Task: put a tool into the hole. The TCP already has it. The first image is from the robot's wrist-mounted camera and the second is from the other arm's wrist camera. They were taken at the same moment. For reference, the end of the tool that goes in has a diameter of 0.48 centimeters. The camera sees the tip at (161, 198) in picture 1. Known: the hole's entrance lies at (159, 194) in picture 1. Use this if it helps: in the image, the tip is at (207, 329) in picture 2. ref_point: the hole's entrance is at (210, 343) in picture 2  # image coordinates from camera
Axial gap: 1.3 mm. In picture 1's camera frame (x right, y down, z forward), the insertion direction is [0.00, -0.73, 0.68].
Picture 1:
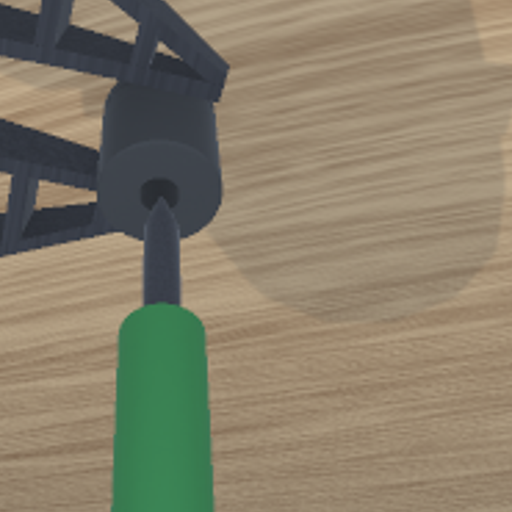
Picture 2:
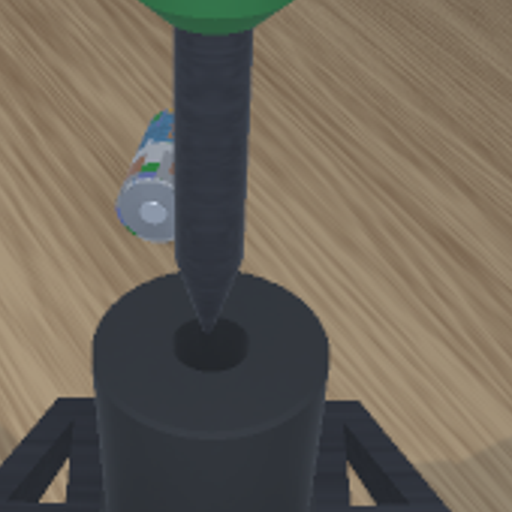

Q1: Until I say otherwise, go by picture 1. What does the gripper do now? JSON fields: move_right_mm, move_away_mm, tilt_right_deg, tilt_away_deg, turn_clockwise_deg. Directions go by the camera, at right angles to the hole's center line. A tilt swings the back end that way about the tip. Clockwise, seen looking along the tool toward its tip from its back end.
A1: {"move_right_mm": -0.2, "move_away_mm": 0.2, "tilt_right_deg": 0, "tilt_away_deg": 0, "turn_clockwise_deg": 0}
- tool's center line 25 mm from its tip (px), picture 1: (161, 319)
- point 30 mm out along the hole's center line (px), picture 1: (160, 342)
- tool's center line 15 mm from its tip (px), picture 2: (210, 161)
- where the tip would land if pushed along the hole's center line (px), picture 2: (207, 341)
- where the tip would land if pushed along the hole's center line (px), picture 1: (161, 193)
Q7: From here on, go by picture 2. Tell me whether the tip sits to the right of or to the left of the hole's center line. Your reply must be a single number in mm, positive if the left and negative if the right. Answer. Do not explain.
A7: 0.3
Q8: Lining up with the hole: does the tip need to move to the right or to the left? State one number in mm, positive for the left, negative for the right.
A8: -0.3
